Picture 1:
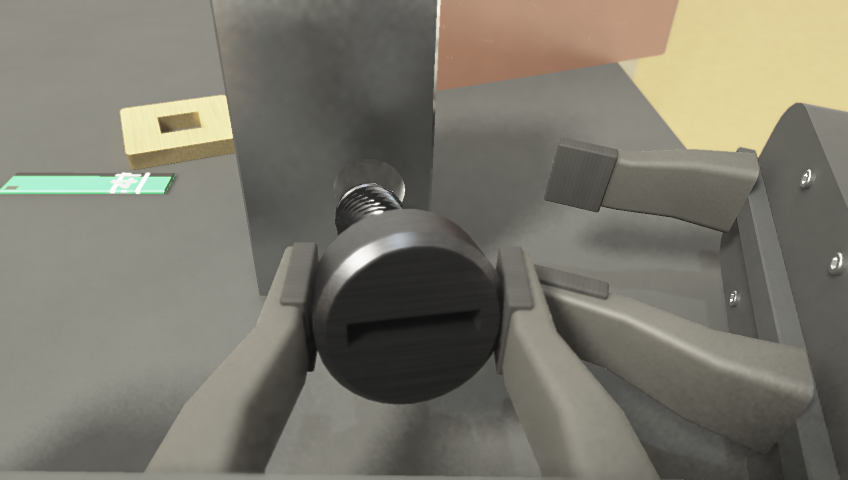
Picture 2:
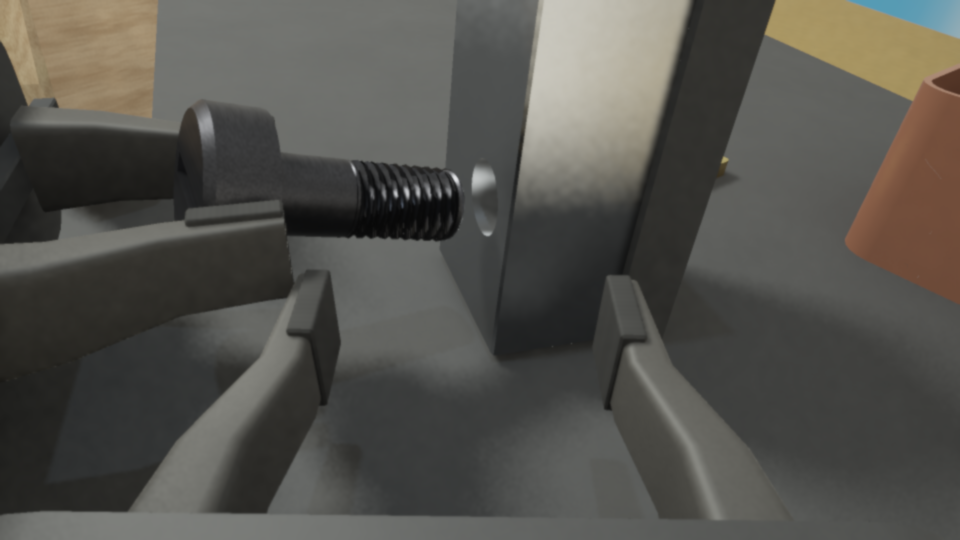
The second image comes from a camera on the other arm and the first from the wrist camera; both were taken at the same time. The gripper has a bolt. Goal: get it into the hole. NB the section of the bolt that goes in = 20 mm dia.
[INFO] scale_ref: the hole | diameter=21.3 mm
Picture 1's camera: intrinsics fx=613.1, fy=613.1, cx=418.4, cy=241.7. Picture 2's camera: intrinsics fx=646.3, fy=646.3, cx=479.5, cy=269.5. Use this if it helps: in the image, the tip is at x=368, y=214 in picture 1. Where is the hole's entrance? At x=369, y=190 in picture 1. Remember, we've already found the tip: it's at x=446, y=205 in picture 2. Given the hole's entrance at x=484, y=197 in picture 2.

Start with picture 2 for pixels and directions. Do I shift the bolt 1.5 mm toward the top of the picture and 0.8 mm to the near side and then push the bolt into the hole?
No. Swing the bolt's back end 7.2 degrees toward the bottom of the picture and 15.5 degrees to the far side, pivoting on its tip. Then make that move, and guide it straight in.
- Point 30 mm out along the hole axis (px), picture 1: x=366, y=250
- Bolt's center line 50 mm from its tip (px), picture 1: x=400, y=292
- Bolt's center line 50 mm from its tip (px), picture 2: x=259, y=192
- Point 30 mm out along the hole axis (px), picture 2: x=376, y=205
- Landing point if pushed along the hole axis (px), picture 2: x=483, y=202
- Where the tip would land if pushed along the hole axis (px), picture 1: x=369, y=194

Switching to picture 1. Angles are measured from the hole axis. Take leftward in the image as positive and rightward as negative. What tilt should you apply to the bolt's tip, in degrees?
-8.7°

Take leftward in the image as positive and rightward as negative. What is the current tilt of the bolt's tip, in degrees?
8.7°

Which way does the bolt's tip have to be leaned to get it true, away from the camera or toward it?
Toward

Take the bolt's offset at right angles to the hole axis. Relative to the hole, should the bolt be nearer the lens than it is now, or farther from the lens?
Nearer

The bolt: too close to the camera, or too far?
Too far
